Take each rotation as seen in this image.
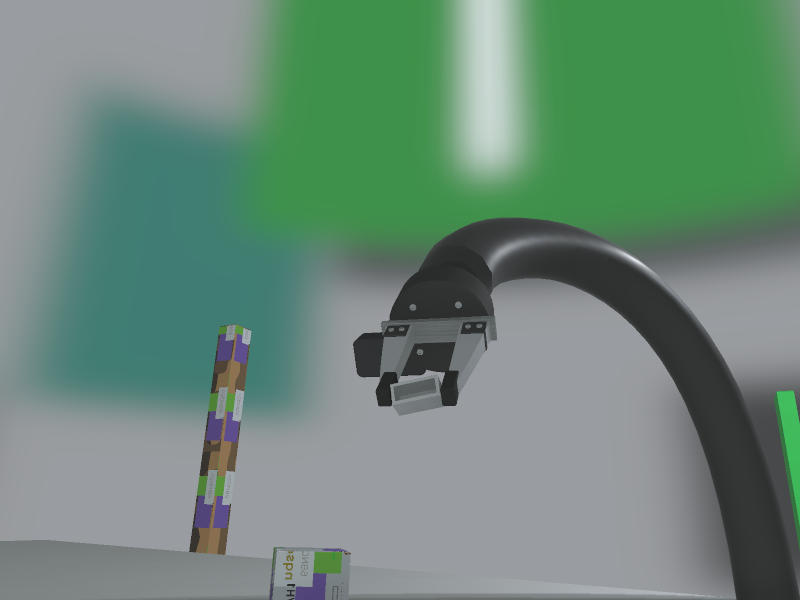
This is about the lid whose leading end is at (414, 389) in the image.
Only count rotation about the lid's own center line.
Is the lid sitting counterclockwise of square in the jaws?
Yes
